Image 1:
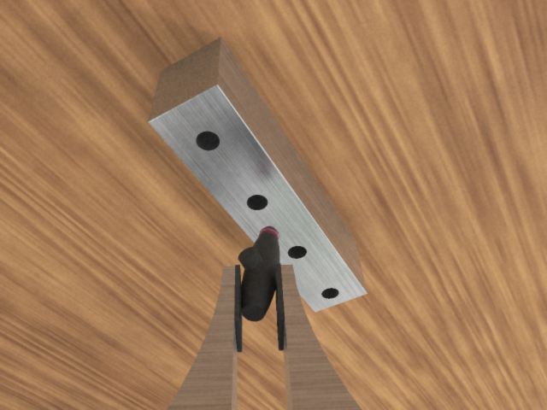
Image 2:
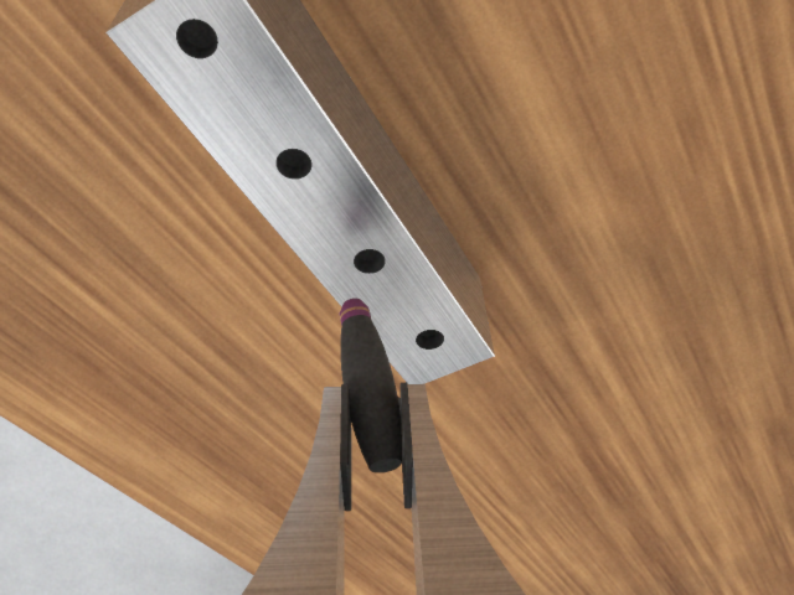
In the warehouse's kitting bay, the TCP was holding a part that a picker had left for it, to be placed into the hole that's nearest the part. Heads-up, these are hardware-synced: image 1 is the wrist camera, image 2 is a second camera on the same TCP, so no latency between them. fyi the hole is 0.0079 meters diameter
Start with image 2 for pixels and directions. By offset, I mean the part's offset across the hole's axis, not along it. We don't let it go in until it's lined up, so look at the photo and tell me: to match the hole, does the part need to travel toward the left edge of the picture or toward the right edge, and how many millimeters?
Toward the right edge, 4.1 mm

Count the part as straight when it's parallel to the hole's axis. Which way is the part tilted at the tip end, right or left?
Left

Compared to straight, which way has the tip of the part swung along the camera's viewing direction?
Toward the camera

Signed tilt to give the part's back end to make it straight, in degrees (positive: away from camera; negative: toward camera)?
-10.6°
